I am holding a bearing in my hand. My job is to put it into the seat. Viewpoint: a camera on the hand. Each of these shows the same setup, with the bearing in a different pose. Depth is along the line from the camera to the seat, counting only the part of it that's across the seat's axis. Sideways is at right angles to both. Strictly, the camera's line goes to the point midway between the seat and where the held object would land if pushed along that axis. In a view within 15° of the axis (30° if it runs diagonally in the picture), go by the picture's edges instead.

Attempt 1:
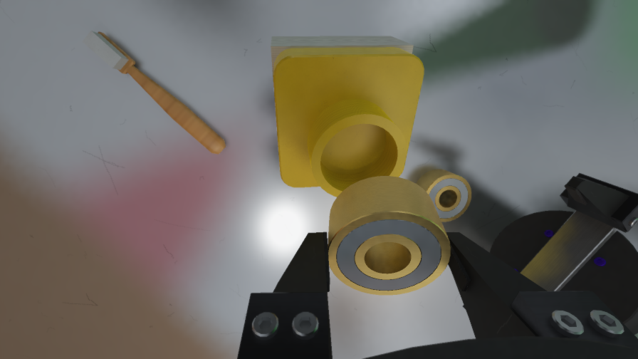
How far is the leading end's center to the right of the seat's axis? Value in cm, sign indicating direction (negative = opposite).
-0.2

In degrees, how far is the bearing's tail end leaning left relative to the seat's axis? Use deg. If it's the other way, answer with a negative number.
10
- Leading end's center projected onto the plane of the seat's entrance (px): [354, 161]
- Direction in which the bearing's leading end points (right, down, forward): [0.08, -0.55, 0.83]

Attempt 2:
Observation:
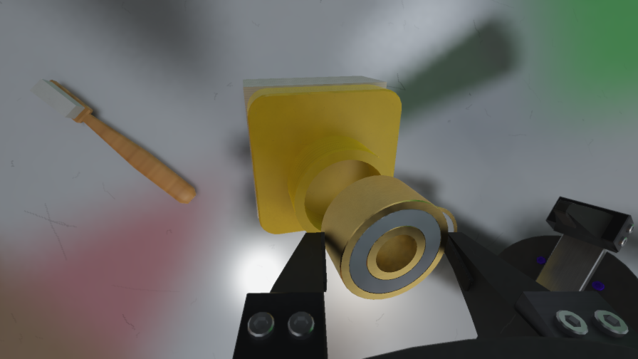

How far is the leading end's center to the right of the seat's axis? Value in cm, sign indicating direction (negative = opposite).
0.3

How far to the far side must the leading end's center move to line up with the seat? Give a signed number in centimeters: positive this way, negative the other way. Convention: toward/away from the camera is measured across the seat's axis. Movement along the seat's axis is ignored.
0.4

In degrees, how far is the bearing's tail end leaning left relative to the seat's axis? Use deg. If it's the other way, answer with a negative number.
-3
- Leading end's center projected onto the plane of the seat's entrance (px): [346, 190]
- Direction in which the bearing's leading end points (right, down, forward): [-0.29, -0.41, 0.86]

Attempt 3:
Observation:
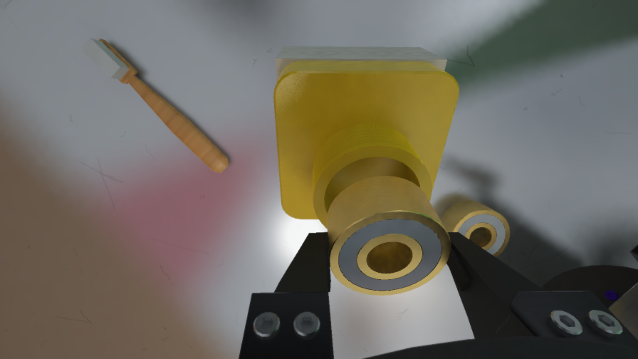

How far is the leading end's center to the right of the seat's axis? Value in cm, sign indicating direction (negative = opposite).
0.0

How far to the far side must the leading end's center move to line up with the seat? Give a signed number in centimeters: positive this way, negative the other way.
0.0

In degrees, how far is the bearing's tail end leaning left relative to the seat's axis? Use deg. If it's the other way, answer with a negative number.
0
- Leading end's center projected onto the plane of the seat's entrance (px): [371, 199]
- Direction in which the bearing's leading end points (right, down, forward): [-0.01, -0.55, 0.84]

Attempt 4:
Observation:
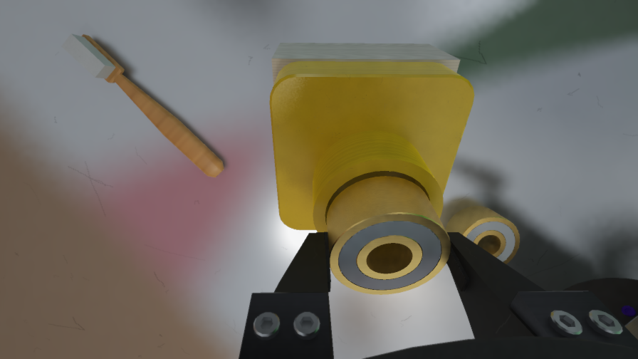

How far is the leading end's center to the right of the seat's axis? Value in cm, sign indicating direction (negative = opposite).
0.0

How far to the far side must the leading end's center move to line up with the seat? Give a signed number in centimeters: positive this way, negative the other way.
0.0

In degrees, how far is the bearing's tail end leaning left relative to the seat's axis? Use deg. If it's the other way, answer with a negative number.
0
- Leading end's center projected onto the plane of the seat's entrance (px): [377, 215]
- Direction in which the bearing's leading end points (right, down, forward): [-0.01, -0.57, 0.82]

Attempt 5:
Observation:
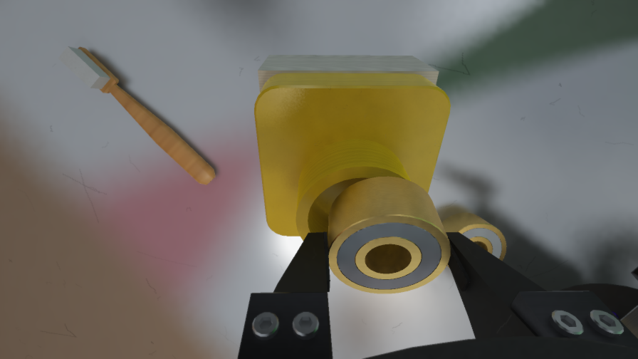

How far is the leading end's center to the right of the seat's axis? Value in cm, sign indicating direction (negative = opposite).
0.8

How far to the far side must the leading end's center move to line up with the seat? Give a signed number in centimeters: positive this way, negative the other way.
0.1

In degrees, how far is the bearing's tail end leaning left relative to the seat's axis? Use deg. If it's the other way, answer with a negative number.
5
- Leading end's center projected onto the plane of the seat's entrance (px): [378, 213]
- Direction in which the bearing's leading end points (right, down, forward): [0.06, -0.59, 0.80]

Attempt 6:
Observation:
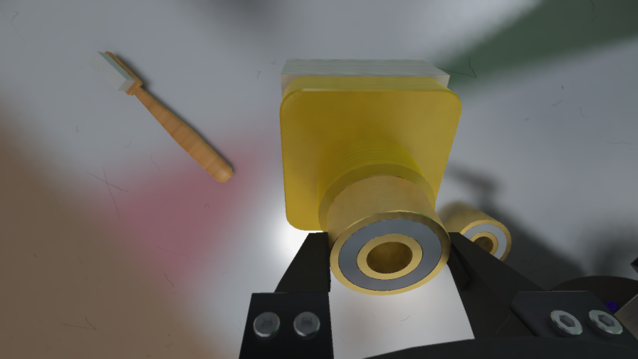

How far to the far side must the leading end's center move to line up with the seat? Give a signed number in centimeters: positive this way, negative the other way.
0.7

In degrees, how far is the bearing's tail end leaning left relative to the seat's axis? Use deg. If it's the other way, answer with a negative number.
0
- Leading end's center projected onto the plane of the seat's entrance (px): [372, 202]
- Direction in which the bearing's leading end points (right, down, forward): [-0.01, -0.55, 0.84]
